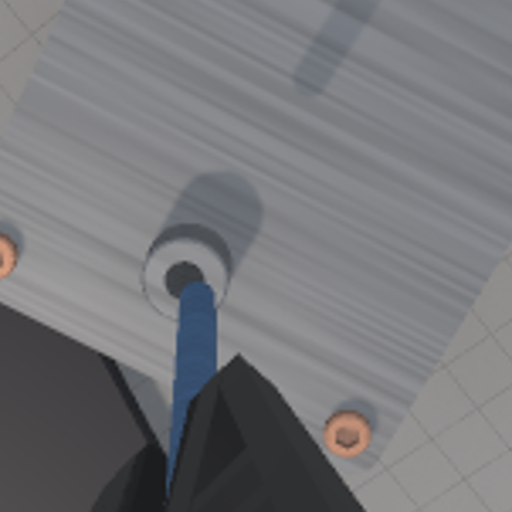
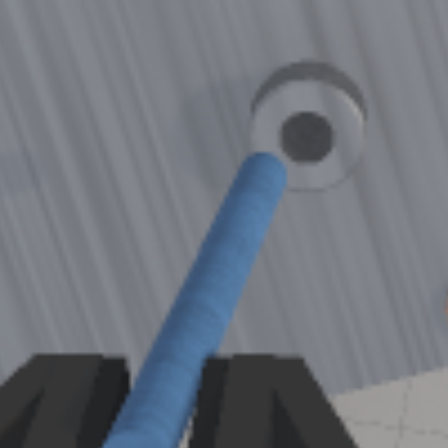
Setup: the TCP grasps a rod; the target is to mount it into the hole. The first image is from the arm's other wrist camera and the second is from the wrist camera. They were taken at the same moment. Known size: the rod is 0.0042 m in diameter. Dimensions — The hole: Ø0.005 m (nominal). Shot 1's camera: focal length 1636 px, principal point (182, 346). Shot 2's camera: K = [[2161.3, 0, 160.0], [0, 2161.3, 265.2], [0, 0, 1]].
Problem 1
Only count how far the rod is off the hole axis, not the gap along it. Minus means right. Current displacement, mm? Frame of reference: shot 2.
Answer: 3 mm
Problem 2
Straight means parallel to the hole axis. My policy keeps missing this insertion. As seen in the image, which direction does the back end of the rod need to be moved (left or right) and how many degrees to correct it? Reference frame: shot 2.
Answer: Right, 5 degrees
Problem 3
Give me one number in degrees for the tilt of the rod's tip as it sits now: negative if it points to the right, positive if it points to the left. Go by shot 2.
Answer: -5°
